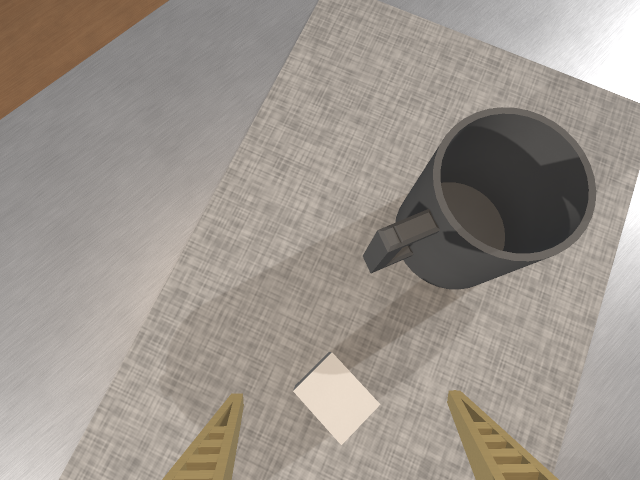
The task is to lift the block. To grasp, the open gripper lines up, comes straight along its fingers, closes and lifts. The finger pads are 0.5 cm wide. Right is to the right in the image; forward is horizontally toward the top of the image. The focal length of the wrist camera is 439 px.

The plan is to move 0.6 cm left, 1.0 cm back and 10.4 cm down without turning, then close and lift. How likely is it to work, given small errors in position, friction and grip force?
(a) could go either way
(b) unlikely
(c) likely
c
